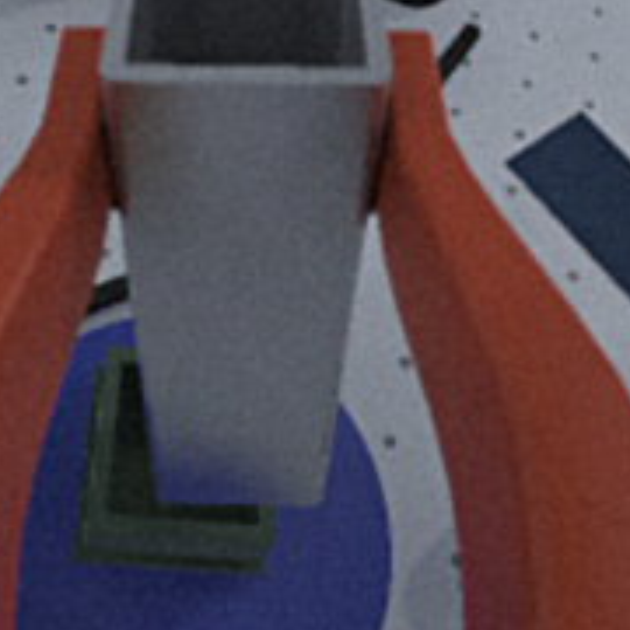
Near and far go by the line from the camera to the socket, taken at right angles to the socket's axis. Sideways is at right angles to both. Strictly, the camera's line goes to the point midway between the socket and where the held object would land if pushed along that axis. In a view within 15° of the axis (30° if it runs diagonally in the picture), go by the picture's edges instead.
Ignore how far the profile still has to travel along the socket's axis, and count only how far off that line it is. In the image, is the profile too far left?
No
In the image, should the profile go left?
Yes
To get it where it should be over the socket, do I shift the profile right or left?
left
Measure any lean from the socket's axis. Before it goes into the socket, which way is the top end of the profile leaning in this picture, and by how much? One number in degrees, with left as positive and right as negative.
14°
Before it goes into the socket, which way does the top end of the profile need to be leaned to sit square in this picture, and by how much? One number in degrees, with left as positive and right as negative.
-14°
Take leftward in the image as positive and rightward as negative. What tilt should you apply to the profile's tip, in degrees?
14°
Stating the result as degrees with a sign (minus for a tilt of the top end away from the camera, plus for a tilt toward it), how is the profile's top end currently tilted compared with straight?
-5°
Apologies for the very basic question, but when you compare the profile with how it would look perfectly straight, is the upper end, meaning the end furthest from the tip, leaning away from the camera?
Yes
